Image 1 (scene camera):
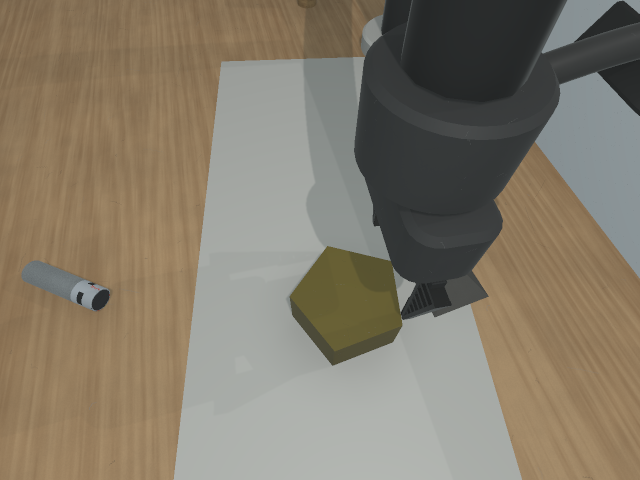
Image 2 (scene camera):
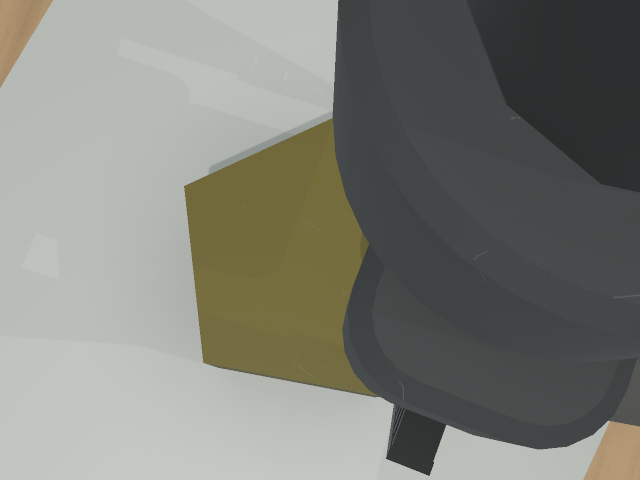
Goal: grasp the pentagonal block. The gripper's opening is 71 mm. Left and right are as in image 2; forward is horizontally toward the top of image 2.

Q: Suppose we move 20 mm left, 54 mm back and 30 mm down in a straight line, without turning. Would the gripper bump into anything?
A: Yes
